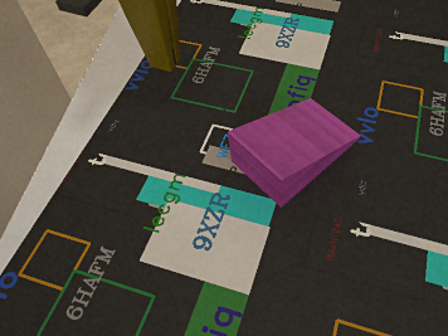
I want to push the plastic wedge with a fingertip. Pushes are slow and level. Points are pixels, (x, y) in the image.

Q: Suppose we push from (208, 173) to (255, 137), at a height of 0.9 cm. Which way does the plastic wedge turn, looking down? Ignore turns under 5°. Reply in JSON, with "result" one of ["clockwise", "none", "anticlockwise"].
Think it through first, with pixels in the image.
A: In the image, it goes mostly right.
The center of mass is at (285, 149).
The push's line passes above the center of mass.
Pushing right, above the center of mass, turns it clockwise.
Answer: {"result": "clockwise"}
